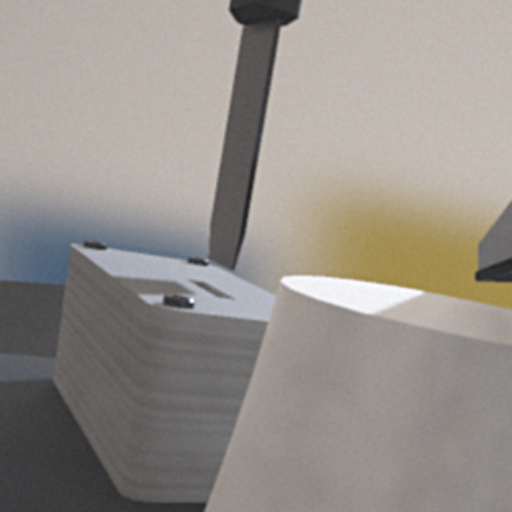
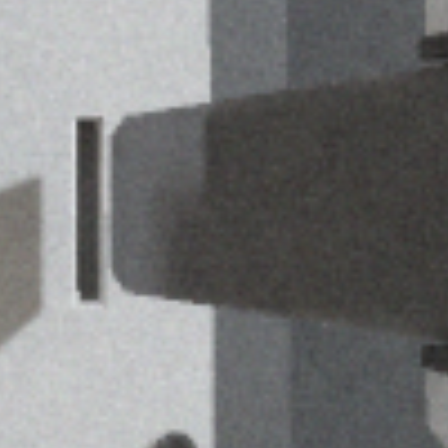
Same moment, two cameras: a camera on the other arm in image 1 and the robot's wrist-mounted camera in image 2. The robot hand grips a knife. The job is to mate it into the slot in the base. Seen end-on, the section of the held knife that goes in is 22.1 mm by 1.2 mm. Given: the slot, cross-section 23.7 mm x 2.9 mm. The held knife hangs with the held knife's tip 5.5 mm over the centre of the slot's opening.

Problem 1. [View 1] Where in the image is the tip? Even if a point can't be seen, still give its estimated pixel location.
(221, 264)
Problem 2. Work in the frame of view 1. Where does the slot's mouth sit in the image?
(210, 288)
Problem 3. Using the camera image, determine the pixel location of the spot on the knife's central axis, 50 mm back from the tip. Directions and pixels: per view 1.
(259, 32)
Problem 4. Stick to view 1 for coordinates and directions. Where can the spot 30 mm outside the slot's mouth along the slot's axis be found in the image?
(231, 151)
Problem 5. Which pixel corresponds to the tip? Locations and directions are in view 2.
(112, 204)
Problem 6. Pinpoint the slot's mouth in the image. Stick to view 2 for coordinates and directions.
(88, 211)
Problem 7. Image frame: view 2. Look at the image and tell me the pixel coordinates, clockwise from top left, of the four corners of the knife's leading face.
(110, 137), (114, 137), (115, 271), (110, 271)
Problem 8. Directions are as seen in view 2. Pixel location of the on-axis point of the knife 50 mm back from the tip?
(238, 204)
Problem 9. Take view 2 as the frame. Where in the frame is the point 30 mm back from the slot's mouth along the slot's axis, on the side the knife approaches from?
(151, 212)
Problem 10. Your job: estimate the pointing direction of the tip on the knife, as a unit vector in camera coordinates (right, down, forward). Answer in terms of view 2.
[-0.44, -0.01, 0.90]
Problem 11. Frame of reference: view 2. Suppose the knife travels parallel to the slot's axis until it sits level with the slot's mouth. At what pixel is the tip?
(102, 204)
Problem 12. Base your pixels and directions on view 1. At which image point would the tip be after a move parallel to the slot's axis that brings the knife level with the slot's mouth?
(217, 289)
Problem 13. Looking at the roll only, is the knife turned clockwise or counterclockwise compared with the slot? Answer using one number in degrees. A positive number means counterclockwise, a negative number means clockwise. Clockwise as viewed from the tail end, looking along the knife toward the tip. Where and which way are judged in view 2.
0
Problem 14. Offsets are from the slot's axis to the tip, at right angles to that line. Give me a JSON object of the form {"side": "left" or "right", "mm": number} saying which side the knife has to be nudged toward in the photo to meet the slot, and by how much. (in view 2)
{"side": "left", "mm": 2}
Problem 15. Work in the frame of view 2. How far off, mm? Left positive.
-2 mm
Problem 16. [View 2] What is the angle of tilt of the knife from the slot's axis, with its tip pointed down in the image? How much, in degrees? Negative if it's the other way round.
0
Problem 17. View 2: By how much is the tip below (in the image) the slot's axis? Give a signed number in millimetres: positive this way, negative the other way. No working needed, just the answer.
-1
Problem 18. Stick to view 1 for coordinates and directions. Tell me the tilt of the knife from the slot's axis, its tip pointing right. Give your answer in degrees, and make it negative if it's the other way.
-1
